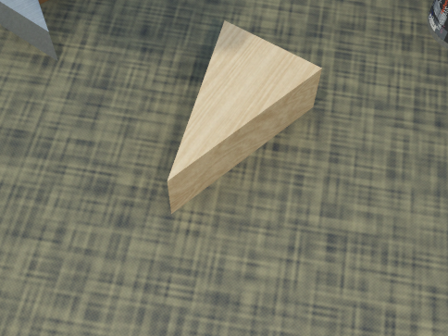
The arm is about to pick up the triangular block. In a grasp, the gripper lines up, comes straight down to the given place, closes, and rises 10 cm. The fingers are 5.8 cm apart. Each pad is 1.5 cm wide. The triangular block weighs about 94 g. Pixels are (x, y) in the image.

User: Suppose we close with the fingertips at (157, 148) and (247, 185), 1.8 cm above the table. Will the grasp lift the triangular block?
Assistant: Yes
